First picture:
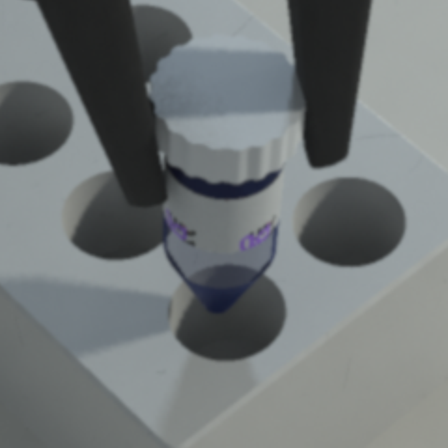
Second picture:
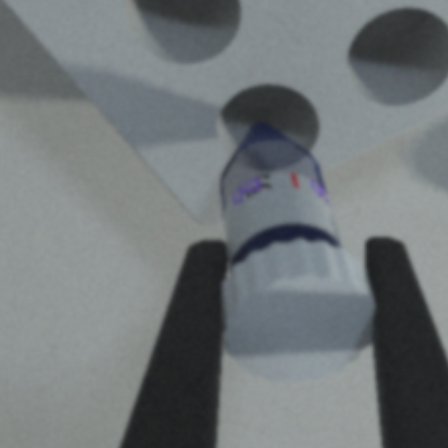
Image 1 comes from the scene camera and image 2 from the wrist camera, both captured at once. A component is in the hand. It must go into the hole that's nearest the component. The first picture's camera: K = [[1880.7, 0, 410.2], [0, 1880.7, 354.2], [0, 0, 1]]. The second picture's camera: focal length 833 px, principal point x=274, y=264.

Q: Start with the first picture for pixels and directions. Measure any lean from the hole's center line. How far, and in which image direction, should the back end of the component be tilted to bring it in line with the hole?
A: 4° to the left

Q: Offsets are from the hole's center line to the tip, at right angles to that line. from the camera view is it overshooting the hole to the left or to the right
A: to the left
